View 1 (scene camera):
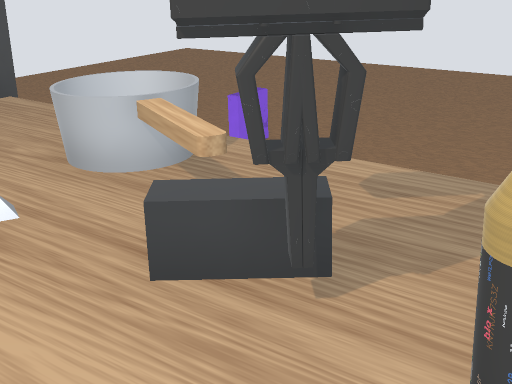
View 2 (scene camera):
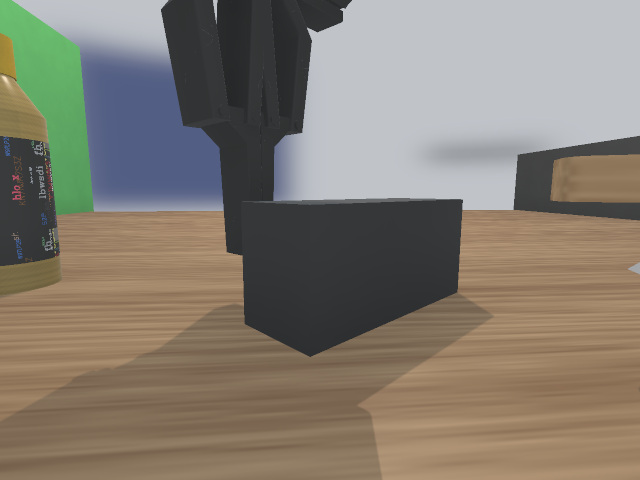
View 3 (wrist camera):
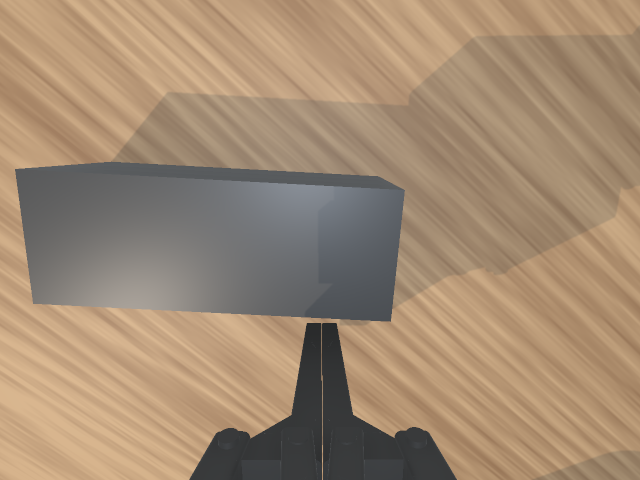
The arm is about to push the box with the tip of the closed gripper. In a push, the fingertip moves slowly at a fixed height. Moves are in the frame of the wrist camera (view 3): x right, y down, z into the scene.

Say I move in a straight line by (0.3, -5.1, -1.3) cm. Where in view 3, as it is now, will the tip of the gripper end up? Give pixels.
(329, 210)

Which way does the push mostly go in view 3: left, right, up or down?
up

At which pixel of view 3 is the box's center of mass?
(231, 230)

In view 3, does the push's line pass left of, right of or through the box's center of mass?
Right of it

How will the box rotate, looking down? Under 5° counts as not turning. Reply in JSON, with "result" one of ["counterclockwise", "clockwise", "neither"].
{"result": "counterclockwise"}

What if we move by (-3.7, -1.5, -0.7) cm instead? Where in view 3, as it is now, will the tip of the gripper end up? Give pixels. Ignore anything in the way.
(218, 312)
